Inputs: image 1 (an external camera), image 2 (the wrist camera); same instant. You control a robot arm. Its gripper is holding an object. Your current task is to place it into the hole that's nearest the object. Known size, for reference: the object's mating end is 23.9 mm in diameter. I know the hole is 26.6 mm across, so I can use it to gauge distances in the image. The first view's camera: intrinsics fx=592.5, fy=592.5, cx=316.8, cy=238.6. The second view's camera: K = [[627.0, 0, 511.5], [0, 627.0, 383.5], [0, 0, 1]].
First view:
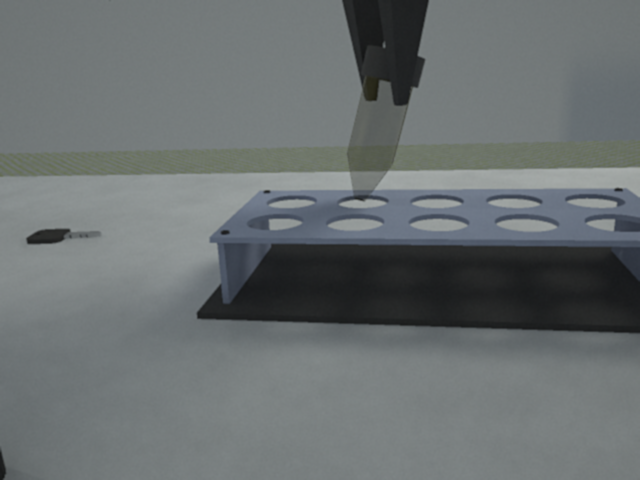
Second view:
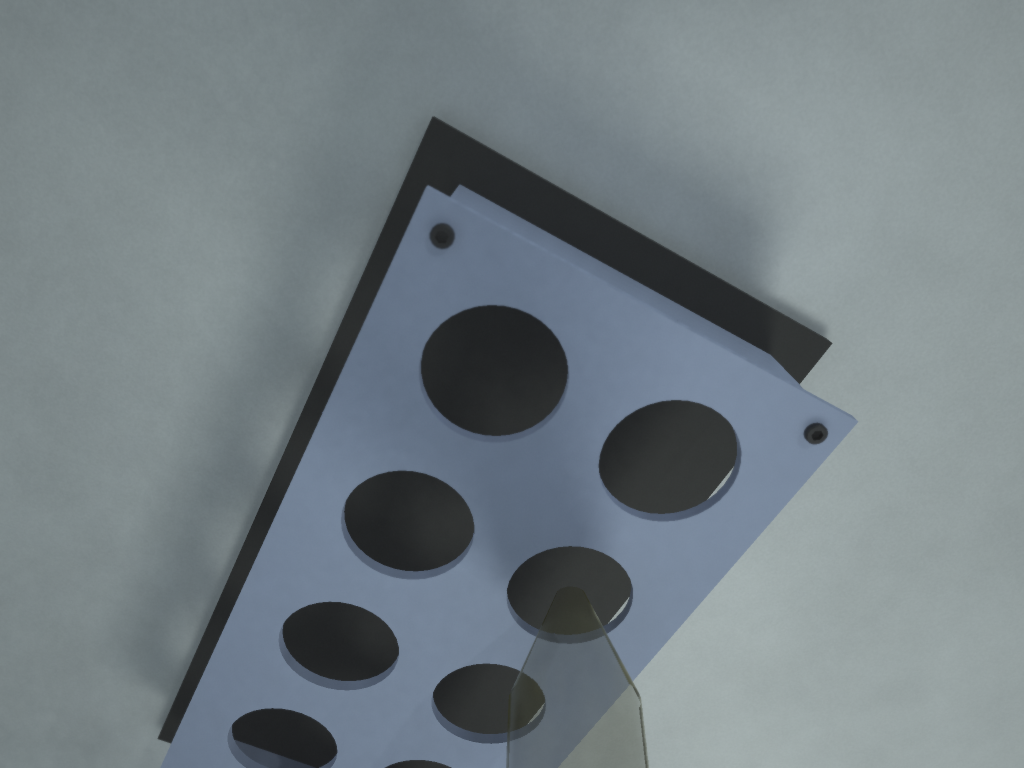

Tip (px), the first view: (359, 199)
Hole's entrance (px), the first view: (362, 201)
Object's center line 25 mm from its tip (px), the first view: (371, 151)
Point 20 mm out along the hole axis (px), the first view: (361, 162)
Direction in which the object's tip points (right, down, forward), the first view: [-0.22, 0.95, 0.24]
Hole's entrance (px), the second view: (569, 597)
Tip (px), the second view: (570, 594)
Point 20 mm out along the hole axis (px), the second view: (577, 677)
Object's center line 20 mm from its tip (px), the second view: (574, 693)
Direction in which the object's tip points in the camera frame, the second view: [0.04, -0.65, 0.76]
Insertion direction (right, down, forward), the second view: [0.02, -0.41, 0.91]
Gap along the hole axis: 1.0 mm
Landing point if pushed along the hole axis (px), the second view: (570, 591)
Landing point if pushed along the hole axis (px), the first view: (359, 201)
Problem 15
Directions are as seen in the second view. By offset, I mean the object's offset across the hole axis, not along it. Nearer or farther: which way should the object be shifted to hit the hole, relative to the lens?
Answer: Farther
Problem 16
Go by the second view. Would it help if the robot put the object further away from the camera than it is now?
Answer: Yes
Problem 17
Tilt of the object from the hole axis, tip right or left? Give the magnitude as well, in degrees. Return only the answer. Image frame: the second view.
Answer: 3 degrees right
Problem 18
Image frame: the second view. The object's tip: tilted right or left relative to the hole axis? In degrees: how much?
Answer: 3 degrees right
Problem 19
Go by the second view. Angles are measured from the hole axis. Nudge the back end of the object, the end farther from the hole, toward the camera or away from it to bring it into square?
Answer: Toward the camera
